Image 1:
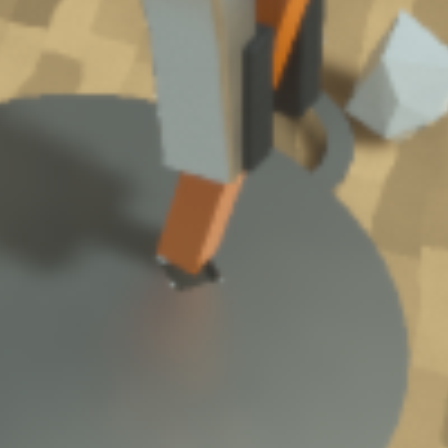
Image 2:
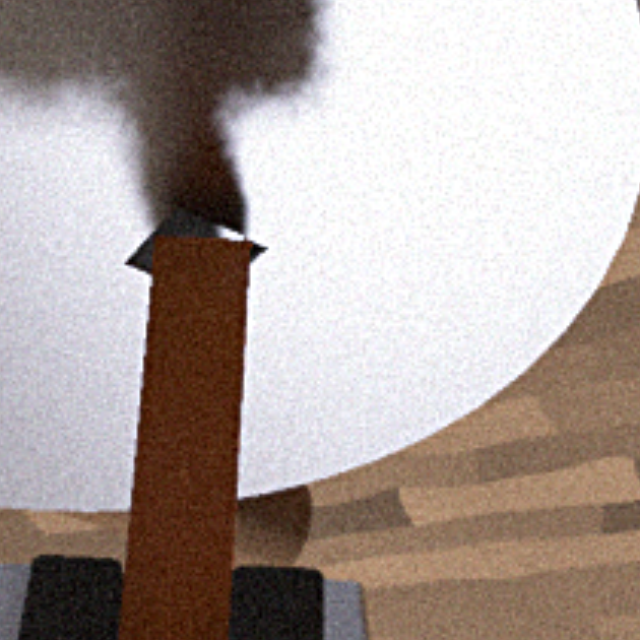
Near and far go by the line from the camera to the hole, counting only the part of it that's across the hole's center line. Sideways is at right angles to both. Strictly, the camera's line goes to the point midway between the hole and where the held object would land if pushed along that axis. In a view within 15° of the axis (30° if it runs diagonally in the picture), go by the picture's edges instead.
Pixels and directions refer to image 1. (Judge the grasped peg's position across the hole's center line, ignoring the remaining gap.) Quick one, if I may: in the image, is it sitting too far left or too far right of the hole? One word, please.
left
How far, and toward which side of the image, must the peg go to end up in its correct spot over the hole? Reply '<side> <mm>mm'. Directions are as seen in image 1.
right 1.1mm
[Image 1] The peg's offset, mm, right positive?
-1.1 mm
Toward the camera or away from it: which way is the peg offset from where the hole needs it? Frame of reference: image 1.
Away
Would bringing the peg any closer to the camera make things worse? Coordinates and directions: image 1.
No
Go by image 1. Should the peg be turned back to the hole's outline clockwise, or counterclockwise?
clockwise
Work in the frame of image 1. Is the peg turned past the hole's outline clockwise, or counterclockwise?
counterclockwise
